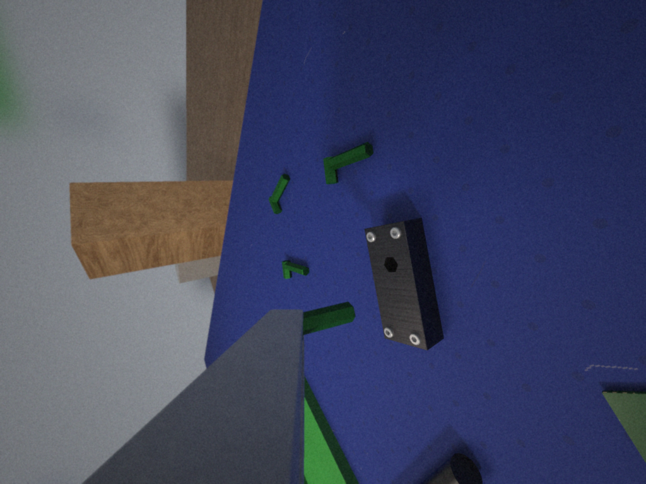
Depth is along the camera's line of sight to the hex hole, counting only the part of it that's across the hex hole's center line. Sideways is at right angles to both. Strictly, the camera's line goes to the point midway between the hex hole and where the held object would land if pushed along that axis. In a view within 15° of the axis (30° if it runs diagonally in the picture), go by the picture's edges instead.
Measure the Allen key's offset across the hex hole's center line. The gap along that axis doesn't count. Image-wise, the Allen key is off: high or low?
Low

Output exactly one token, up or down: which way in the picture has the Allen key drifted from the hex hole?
down

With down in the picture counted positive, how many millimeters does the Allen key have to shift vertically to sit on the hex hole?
-15 mm

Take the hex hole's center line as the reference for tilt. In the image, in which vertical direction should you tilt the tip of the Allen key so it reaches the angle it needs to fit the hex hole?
Up

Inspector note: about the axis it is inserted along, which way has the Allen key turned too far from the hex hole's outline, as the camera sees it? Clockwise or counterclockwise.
clockwise

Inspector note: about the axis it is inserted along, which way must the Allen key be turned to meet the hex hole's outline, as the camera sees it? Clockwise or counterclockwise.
counterclockwise

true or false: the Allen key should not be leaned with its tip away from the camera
false
